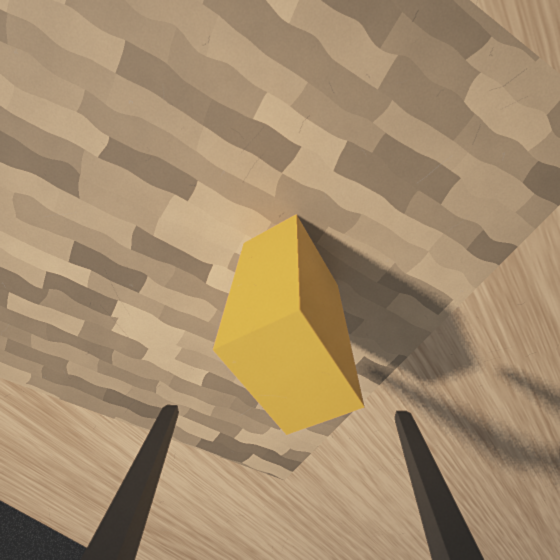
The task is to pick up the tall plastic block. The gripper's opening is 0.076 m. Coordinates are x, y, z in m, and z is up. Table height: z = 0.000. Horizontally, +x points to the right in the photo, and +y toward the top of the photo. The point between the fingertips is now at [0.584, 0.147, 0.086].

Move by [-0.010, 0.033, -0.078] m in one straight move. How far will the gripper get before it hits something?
All the way

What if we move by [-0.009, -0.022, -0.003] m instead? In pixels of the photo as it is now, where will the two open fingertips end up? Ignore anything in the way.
[166, 440] and [361, 445]

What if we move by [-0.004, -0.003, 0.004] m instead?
[164, 425] and [384, 431]

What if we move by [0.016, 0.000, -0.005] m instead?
[225, 397] and [435, 402]

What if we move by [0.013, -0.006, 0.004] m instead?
[214, 430] and [433, 436]
